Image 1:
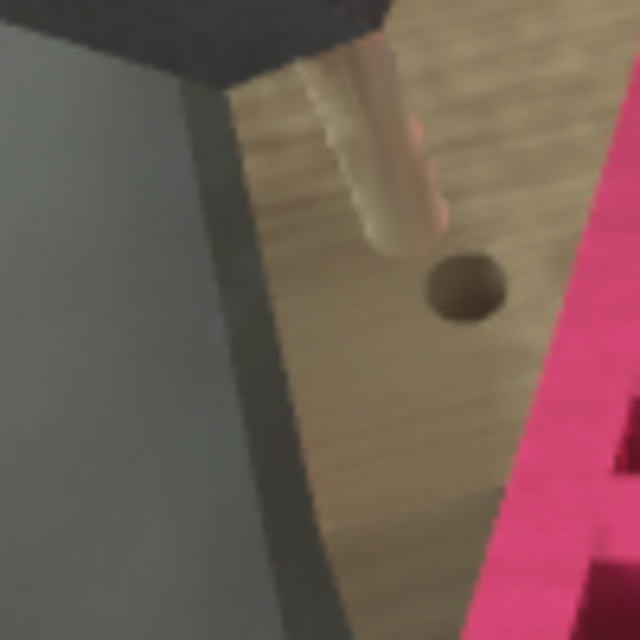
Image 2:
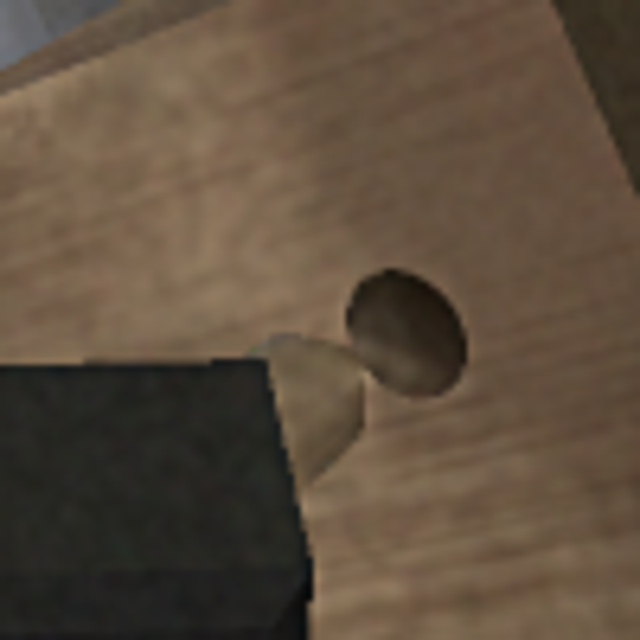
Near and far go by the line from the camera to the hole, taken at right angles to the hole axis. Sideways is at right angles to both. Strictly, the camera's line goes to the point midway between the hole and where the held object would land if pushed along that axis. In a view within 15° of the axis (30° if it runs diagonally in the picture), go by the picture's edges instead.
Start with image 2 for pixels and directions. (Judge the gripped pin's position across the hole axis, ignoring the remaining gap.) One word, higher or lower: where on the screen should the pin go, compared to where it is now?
lower

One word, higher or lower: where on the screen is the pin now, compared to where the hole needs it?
higher

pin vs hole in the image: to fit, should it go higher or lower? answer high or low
low

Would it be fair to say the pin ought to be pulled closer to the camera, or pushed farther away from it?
pushed

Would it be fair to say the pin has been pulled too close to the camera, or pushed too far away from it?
pulled

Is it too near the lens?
Yes
